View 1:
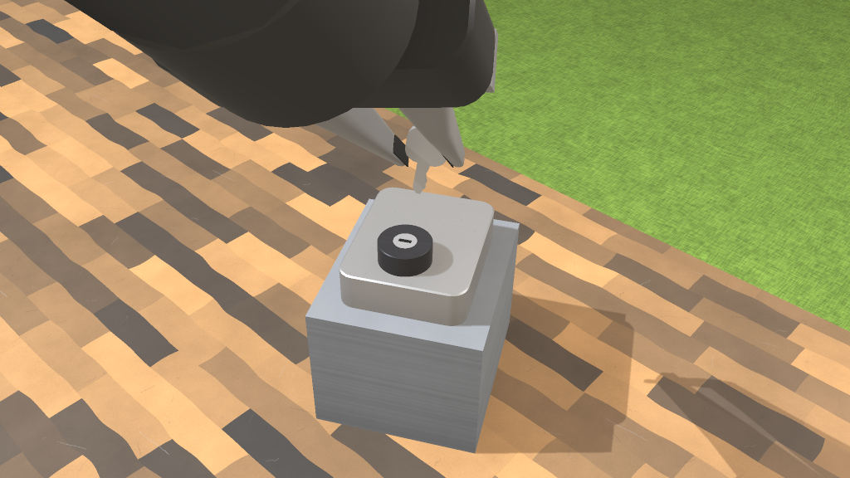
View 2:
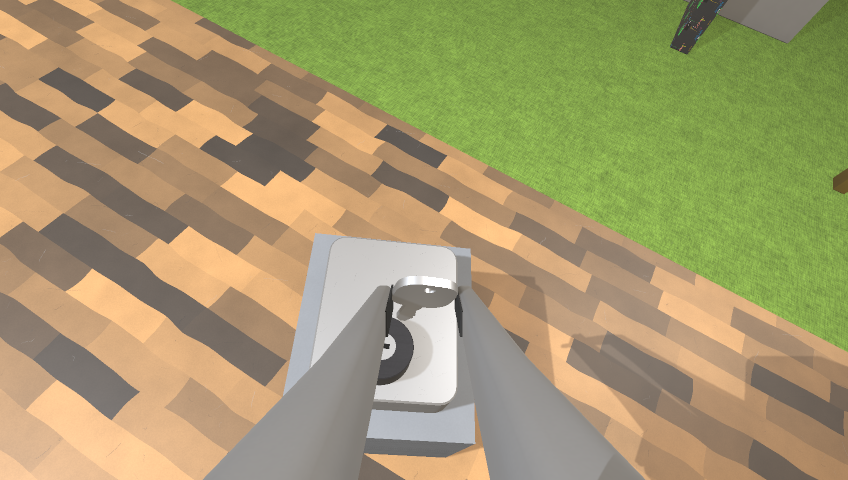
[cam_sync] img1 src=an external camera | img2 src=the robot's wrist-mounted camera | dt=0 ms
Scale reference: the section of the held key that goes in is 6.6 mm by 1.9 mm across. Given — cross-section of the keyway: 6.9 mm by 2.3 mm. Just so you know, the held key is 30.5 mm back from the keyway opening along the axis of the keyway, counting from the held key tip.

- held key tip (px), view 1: [418, 192]
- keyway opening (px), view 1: [405, 240]
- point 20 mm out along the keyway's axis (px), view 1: [404, 209]
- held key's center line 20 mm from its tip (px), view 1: [424, 161]
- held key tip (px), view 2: [402, 318]
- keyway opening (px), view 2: [382, 345]
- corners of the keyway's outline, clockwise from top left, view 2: [374, 342], [389, 344], [389, 349], [374, 347]
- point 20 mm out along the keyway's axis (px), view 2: [384, 331]
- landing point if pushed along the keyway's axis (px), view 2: [396, 342]
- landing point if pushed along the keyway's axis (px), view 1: [418, 240]

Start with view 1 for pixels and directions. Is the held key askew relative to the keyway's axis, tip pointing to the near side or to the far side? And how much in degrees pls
5.3 degrees to the far side

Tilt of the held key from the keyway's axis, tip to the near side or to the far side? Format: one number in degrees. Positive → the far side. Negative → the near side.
5.3

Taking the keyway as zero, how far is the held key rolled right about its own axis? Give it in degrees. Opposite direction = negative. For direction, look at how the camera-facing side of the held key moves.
1.9

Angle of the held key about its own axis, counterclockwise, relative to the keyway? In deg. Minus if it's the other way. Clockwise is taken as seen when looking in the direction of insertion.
1.9

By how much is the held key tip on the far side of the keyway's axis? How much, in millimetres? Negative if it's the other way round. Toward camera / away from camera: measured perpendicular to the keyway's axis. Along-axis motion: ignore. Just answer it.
0.5

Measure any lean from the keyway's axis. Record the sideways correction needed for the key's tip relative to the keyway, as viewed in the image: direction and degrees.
Right, 8.2°

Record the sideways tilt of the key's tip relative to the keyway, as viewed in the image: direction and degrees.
Left, 8.2°

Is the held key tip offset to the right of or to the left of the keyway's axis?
right

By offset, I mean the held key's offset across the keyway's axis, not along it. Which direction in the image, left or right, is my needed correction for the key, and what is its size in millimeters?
Left, 6.8 mm
